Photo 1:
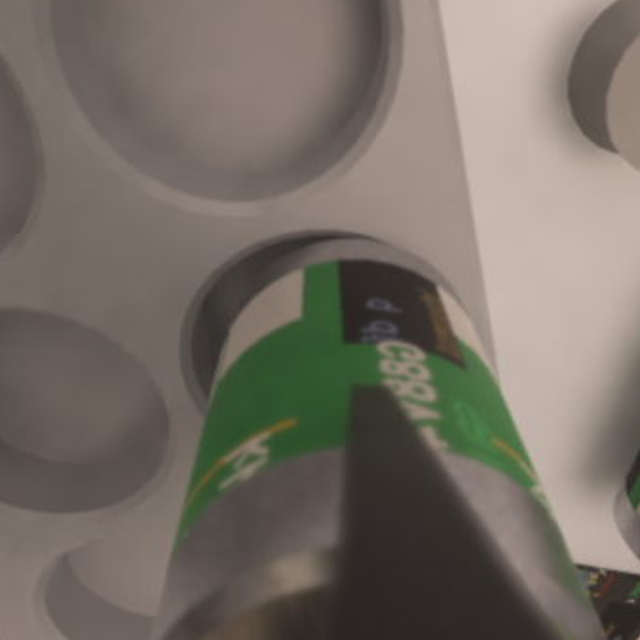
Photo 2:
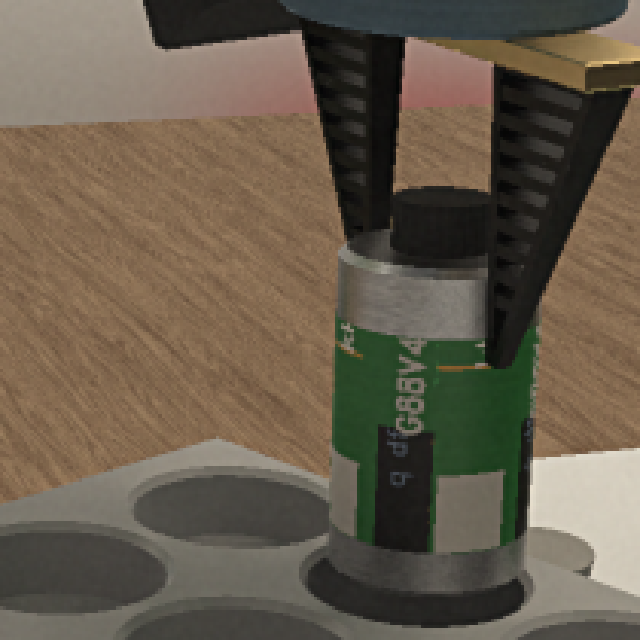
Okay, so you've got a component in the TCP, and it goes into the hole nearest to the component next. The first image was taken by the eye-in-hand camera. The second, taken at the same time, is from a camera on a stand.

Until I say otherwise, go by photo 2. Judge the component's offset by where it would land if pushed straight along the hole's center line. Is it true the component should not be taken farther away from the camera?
Yes
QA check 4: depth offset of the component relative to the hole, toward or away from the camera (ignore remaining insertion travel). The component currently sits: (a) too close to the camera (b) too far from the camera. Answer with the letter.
b
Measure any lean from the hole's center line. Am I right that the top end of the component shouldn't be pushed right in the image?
No
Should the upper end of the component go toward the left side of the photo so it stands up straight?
No
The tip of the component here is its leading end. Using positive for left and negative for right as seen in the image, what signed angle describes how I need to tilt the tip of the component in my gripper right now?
2°
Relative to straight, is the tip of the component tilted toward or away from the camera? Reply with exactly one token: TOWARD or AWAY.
TOWARD
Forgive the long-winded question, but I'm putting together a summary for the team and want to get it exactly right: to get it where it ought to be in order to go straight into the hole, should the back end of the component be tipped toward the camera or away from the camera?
Toward
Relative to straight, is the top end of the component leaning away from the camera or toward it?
It leans 2 degrees away from the camera.
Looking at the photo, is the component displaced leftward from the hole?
No
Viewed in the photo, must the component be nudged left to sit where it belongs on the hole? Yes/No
Yes
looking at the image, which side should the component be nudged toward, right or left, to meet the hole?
left
